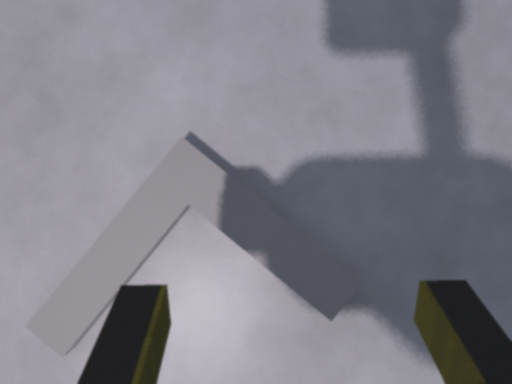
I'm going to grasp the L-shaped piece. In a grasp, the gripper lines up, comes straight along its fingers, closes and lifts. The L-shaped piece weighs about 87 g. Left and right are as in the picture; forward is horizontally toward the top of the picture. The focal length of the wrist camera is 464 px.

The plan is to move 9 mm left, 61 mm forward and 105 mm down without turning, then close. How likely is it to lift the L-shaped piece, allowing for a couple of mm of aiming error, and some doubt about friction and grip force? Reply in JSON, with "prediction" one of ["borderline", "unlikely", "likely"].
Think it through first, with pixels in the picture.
Open fingertips: (191, 137) and (325, 135)
Their height above the table: 30 mm
Way in: clear.
Between the pads: nothing. They close 24 mm to the side of it.
Answer: {"prediction": "unlikely"}

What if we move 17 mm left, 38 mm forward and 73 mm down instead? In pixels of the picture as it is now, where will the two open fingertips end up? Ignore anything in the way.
(161, 180) and (317, 178)

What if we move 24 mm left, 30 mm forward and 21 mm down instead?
(108, 196) and (318, 193)
